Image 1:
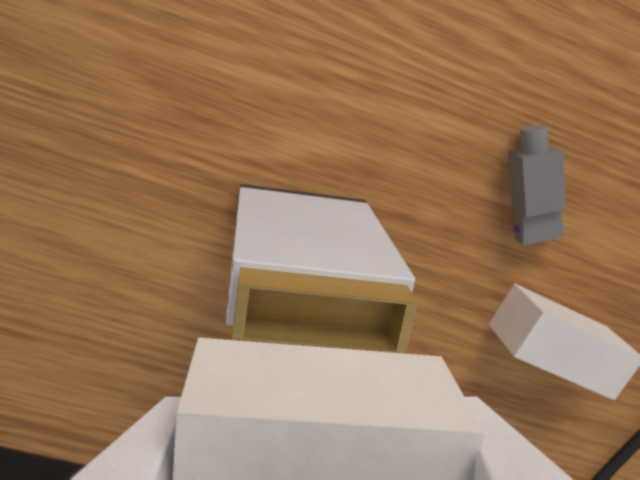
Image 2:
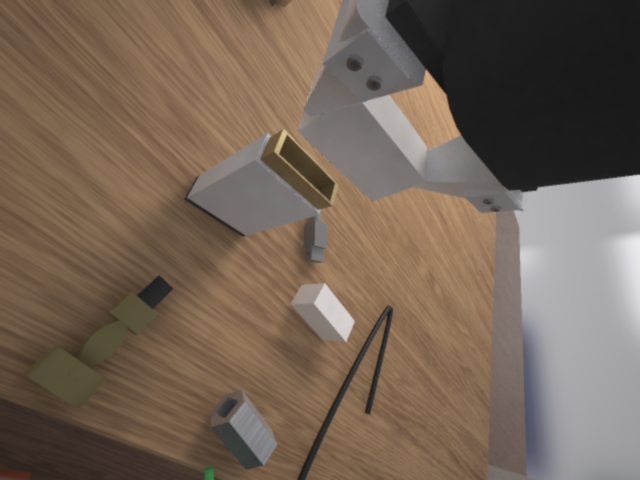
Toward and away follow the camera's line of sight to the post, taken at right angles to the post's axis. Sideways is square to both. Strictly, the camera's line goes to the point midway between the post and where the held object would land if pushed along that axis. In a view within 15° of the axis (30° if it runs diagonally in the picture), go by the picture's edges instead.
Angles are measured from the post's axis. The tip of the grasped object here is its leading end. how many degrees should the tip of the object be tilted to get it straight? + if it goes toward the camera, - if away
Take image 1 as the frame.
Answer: +3°
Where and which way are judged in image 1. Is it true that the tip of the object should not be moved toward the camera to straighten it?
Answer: No
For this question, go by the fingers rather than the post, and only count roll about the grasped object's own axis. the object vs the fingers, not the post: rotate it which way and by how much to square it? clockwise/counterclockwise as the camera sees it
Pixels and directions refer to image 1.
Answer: counterclockwise, 7°
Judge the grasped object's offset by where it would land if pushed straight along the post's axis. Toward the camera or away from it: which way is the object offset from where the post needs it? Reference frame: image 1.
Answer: Away
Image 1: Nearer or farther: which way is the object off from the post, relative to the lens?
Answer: Farther
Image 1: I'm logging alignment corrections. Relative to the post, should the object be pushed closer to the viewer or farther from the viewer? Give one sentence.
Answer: It should be pushed closer to the viewer.
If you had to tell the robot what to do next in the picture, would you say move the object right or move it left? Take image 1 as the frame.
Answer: I'd say move it right.
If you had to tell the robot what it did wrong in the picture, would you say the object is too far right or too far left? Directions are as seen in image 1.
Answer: I'd say it's too far left.
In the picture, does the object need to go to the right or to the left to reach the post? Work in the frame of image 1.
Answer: It needs to go to the right.
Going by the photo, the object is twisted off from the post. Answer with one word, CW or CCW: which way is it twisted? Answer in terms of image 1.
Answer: CCW
